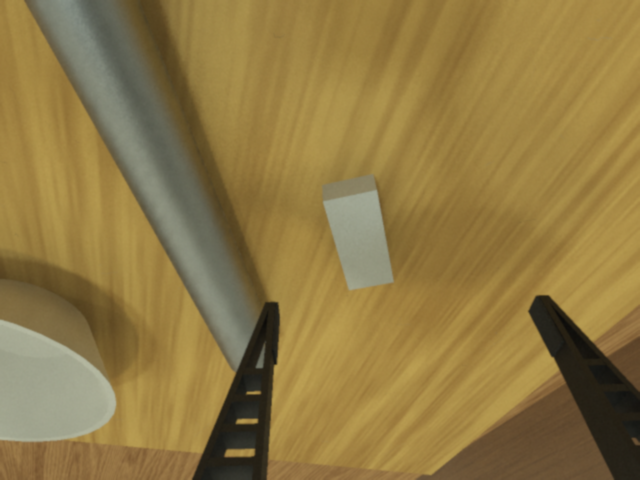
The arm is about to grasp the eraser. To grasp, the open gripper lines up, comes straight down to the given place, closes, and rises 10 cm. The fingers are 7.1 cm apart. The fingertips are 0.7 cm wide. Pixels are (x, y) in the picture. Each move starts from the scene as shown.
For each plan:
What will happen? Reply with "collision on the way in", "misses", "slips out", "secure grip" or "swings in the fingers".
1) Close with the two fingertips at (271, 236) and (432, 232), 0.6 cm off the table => secure grip
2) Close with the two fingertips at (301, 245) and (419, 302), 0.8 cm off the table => slips out
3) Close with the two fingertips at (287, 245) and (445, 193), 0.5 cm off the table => secure grip
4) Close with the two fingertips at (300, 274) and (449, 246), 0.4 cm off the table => secure grip
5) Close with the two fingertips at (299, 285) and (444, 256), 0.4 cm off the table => secure grip
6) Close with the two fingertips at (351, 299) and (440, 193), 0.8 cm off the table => slips out
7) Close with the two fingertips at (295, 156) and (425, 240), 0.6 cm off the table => slips out
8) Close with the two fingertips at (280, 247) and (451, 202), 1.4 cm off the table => misses
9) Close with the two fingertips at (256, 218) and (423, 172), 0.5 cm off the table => secure grip
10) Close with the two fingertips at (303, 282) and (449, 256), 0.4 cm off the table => secure grip
